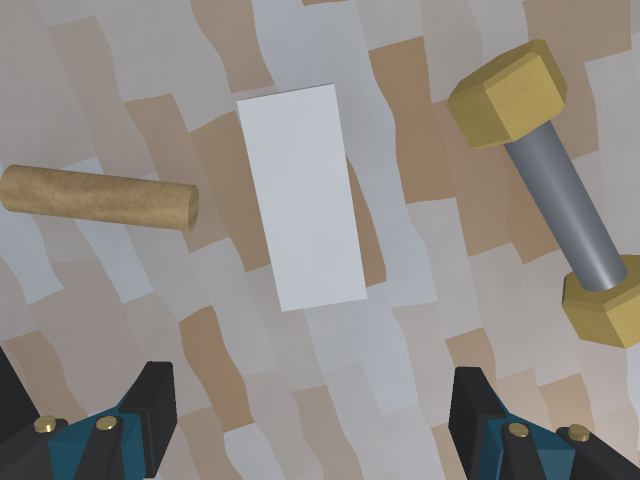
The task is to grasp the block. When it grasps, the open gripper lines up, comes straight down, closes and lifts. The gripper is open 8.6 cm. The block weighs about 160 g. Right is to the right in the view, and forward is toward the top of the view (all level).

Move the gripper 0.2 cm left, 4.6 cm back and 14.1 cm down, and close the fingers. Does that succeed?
No

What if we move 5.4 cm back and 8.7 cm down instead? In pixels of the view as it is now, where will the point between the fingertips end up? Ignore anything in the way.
(316, 381)

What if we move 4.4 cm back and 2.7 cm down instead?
(314, 450)

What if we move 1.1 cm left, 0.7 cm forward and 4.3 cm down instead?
(285, 311)

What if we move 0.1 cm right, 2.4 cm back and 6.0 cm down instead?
(317, 359)

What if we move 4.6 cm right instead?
(461, 395)

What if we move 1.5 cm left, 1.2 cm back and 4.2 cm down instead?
(278, 357)

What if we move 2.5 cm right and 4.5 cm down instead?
(377, 327)

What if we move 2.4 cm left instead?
(236, 395)
